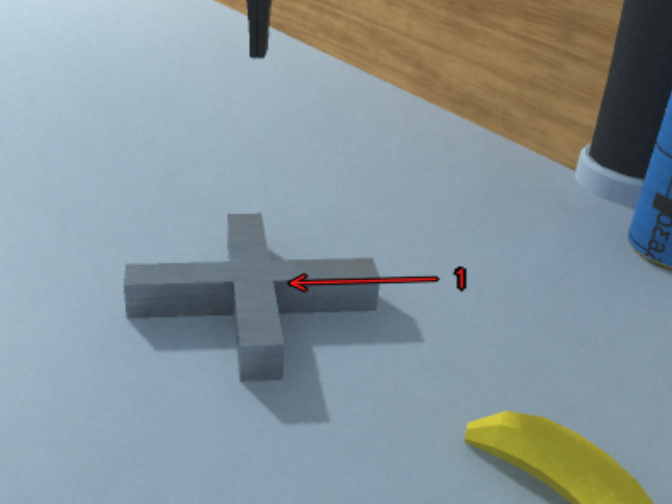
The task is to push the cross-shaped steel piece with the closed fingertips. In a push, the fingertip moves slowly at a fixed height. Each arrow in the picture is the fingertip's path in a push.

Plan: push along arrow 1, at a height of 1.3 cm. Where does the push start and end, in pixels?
From (436, 279) to (291, 283)

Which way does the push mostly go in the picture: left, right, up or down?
left

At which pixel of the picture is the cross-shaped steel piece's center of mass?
(251, 287)

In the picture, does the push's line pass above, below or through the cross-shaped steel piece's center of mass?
Through it

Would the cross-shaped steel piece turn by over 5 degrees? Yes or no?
No
